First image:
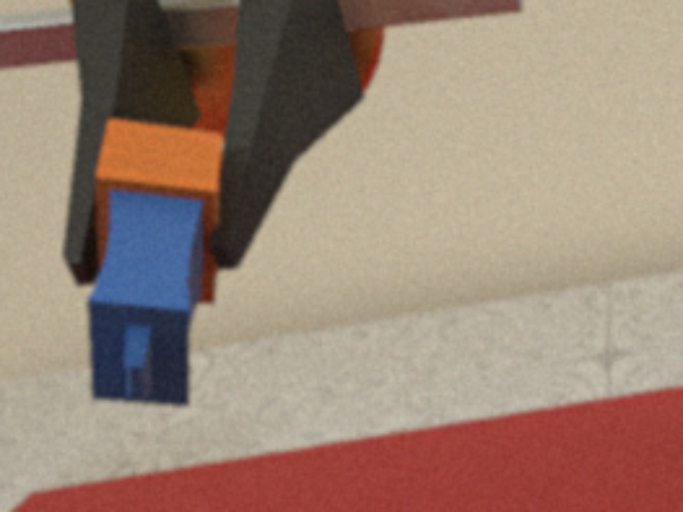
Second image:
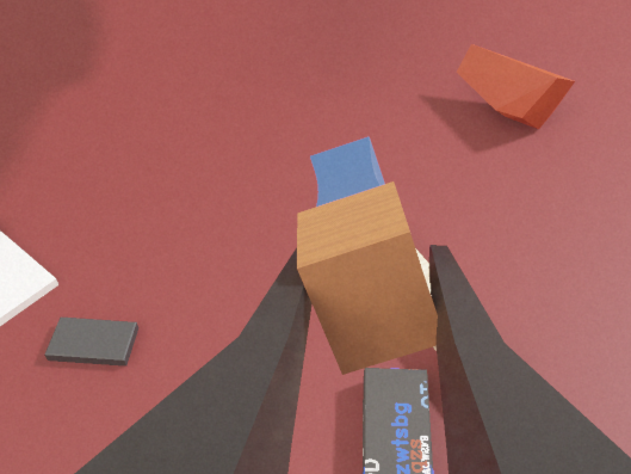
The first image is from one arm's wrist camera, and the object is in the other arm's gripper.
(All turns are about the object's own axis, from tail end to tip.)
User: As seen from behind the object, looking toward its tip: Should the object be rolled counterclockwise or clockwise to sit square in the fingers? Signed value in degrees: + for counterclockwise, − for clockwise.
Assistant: -18.6
